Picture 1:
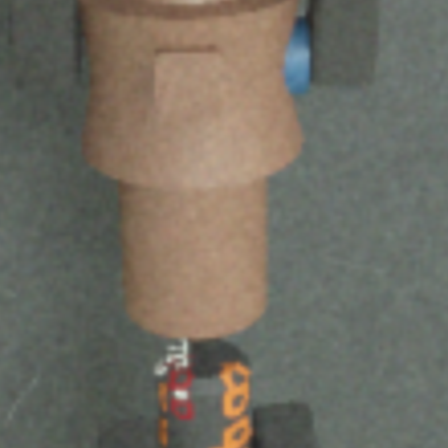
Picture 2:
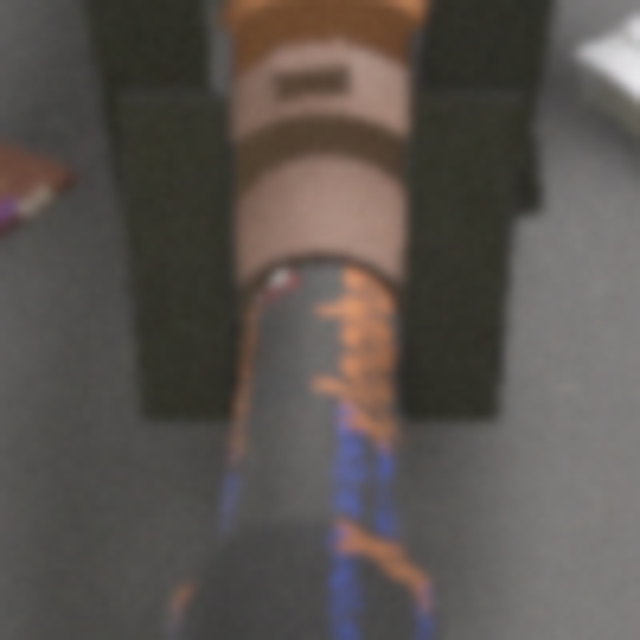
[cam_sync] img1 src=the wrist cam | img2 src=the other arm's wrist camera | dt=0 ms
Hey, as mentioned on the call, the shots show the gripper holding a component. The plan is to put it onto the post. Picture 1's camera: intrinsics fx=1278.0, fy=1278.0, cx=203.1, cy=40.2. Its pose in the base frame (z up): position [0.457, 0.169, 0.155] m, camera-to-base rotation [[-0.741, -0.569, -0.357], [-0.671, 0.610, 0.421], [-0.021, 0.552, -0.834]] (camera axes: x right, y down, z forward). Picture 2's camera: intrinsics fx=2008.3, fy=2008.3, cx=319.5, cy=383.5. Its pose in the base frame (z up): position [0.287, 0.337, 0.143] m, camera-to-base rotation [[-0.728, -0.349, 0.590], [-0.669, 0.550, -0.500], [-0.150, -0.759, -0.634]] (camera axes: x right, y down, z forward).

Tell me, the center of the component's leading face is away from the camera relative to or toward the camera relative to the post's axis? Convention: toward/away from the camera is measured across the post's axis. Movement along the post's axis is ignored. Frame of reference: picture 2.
Away

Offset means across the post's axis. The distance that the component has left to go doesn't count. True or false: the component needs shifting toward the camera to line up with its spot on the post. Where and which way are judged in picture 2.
True

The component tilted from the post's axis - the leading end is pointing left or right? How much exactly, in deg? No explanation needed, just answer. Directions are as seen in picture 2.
Right, 1°

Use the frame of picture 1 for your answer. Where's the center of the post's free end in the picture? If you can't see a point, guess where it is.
(203, 356)

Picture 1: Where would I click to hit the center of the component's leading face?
(195, 300)

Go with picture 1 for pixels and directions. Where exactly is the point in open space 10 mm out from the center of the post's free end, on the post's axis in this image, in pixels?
(202, 284)

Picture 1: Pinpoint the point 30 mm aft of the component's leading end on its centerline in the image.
(189, 73)

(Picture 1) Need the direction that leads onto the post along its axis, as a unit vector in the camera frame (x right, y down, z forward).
[0.01, 0.94, 0.34]

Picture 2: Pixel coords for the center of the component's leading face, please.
(321, 351)

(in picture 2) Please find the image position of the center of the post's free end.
(324, 326)

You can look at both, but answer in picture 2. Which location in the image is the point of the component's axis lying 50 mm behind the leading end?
(329, 142)

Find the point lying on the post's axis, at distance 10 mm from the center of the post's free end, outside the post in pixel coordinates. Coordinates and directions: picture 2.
(326, 275)

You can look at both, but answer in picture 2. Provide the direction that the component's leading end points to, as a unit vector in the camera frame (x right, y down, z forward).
[-0.02, 0.44, -0.90]

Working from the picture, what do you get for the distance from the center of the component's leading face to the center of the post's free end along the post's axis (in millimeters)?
5.0 mm

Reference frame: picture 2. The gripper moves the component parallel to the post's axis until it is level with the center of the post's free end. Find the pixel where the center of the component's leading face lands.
(319, 378)

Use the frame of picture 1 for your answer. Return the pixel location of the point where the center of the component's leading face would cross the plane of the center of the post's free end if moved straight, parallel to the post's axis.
(196, 336)
